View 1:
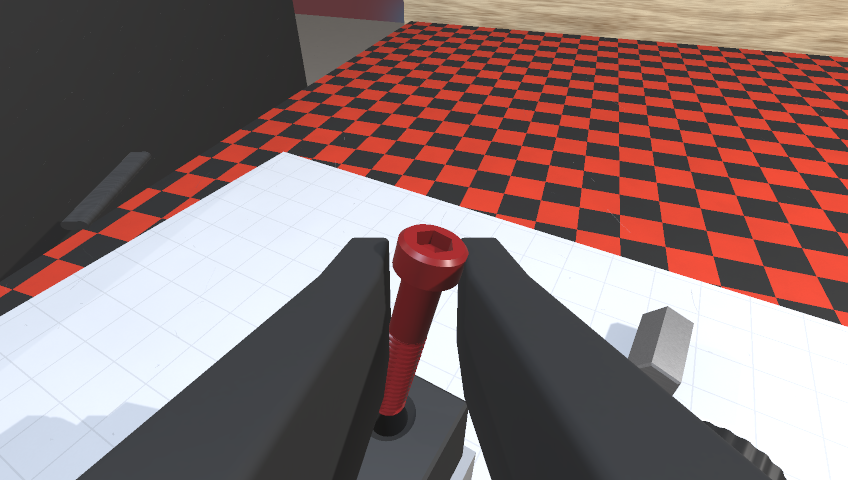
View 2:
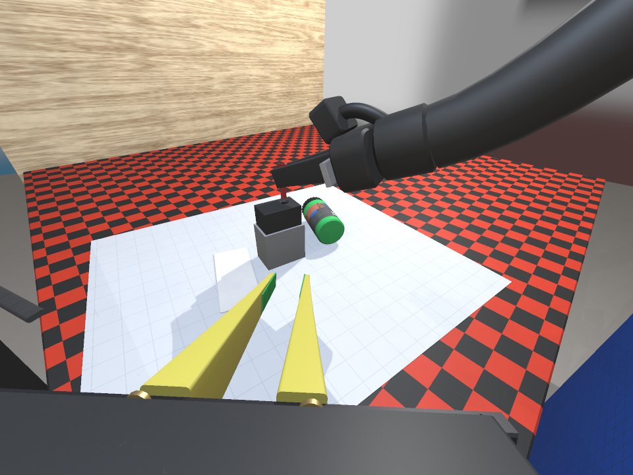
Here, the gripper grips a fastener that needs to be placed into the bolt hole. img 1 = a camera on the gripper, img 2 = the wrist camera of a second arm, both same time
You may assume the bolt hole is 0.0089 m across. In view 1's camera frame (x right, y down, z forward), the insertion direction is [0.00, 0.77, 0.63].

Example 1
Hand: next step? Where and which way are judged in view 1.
Tilt the fastener's tail end 14° left and 5° towards the camera, pivoting on its bottom. Then push it straight in.
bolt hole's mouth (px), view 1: [388, 413]
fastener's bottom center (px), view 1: [387, 400]
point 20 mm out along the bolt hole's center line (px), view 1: [382, 361]
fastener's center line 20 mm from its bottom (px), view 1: [406, 337]
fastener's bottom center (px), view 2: [283, 198]
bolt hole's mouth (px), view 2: [284, 201]
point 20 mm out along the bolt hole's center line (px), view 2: [283, 187]
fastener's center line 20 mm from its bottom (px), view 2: [283, 182]
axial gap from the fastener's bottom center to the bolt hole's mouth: 4.9 mm
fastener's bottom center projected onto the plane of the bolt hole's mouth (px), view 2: [283, 201]
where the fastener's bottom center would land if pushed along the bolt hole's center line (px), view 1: [388, 412]
